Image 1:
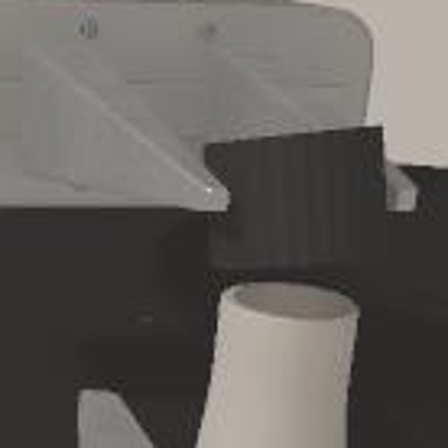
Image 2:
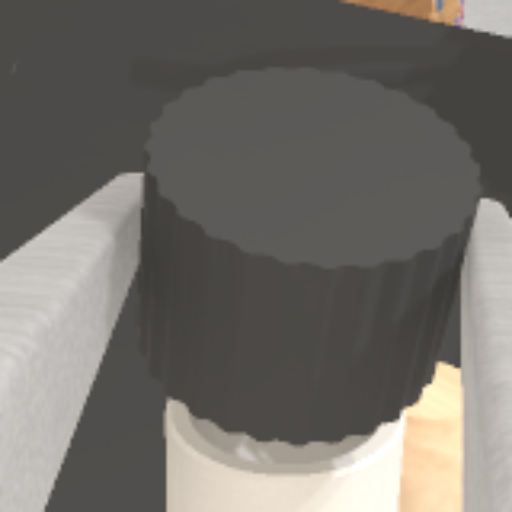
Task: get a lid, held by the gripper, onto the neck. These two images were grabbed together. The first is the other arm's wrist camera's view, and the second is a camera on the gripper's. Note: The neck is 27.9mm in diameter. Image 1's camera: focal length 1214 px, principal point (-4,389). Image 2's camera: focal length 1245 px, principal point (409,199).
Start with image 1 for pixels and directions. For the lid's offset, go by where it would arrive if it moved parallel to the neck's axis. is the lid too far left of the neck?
no

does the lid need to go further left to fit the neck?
yes

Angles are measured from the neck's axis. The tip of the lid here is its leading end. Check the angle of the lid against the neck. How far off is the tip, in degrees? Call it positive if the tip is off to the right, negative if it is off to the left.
+10°

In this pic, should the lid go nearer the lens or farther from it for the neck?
Farther

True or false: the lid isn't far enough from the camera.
True

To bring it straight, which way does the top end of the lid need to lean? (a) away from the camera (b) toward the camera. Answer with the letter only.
b

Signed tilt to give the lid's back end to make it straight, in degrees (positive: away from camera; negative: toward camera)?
-9°
